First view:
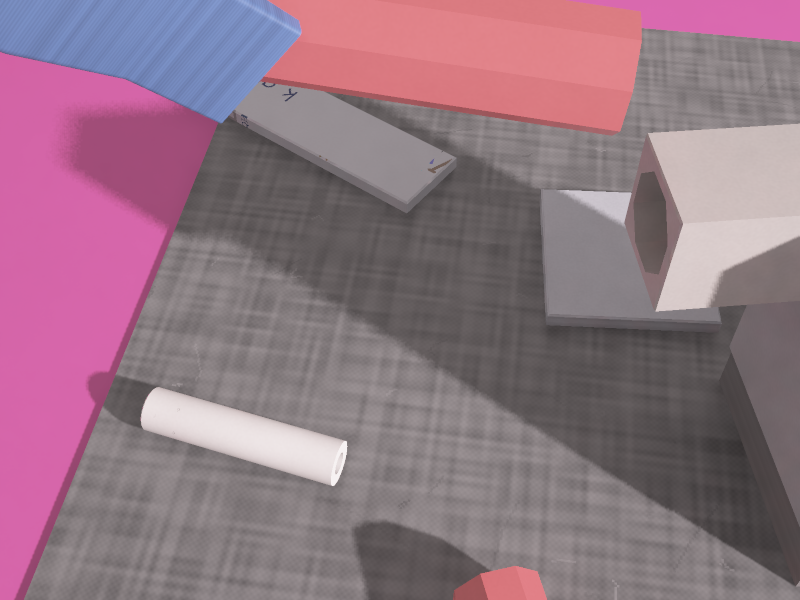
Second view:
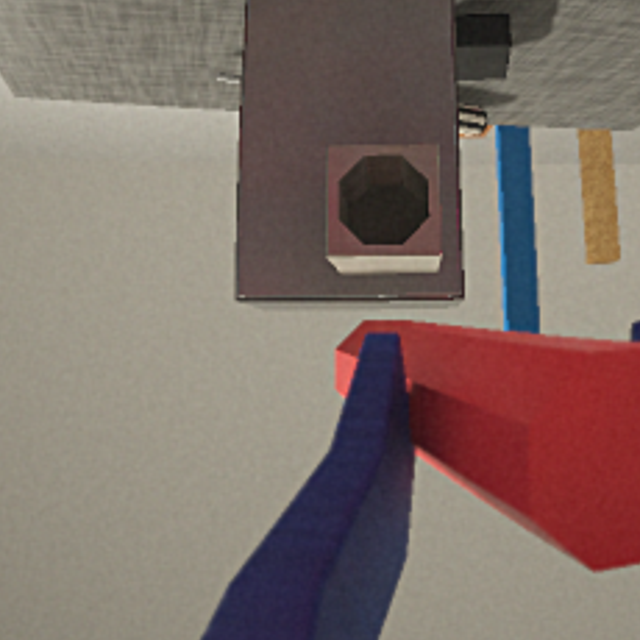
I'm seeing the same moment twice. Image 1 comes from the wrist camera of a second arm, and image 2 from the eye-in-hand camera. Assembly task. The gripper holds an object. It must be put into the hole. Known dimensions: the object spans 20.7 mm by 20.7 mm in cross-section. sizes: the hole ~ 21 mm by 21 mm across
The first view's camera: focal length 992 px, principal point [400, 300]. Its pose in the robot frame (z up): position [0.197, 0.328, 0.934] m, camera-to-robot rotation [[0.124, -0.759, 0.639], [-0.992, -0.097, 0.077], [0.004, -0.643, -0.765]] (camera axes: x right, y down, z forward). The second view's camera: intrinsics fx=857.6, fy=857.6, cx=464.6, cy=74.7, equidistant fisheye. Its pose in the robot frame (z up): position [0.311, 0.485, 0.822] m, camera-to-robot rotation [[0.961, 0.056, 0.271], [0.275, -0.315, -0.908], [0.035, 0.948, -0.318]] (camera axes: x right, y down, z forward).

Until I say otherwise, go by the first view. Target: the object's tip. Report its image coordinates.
[626, 75]
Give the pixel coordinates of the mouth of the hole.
[649, 223]
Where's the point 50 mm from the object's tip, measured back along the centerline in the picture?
[348, 33]
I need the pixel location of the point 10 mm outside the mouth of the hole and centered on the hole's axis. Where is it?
[602, 226]
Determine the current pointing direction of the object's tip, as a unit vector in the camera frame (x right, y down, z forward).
[0.99, 0.16, -0.03]
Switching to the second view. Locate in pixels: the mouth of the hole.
[383, 199]
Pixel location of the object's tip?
[384, 368]
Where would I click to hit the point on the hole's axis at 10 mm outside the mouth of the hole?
[381, 191]
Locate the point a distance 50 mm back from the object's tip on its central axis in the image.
[452, 395]
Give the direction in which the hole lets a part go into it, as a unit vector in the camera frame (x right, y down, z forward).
[-0.06, 0.32, 0.95]
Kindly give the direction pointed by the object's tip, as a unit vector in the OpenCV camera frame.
[-0.30, 0.24, 0.92]
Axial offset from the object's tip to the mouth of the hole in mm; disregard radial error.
12.0 mm
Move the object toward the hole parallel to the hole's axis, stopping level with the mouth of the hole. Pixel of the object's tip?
[386, 367]
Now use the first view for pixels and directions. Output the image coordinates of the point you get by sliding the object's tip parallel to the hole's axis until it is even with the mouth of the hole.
[692, 71]
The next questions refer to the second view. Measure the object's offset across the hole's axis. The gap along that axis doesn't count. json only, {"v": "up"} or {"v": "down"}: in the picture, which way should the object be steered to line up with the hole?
{"v": "up"}
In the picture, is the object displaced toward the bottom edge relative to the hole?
Yes
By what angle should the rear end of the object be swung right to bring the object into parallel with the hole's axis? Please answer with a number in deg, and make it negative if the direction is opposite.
-14
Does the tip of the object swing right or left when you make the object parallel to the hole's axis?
right
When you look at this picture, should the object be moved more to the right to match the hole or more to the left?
left
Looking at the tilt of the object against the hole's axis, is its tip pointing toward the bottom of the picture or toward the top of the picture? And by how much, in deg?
up, 4 degrees
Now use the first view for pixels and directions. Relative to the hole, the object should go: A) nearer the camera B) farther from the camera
B
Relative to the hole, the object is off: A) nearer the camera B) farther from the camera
A
